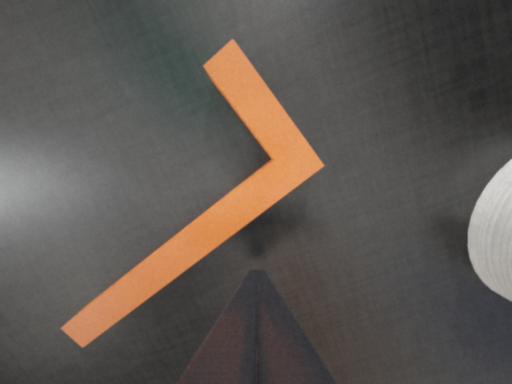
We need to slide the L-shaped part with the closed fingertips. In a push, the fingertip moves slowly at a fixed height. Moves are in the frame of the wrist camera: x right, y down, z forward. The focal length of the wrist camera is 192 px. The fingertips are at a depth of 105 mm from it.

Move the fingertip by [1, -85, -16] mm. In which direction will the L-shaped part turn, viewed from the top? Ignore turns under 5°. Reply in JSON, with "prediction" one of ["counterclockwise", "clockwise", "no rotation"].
{"prediction": "counterclockwise"}

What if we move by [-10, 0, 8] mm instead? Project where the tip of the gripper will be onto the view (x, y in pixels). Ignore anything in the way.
[239, 267]
